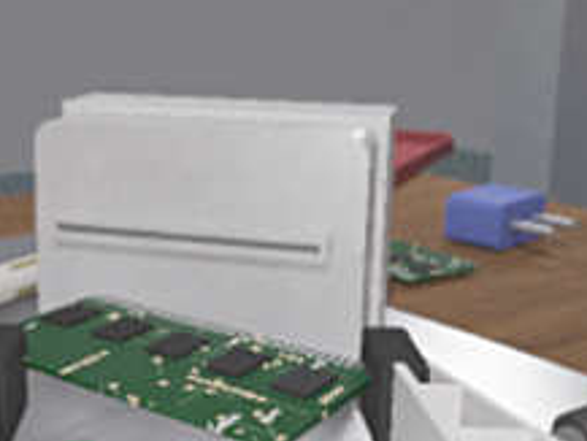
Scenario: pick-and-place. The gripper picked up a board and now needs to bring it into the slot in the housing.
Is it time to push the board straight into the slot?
No. Swing the board's tail end 20° to the right, pivoting on its leading end. Shift the board 25 mm to the left and 5 mm toward the top of the picture. Then slide it straight in.
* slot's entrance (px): [183, 237]
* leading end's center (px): [225, 329]
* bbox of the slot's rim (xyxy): [59, 222, 317, 254]
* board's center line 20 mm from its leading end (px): [164, 359]
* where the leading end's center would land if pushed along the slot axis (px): [275, 264]
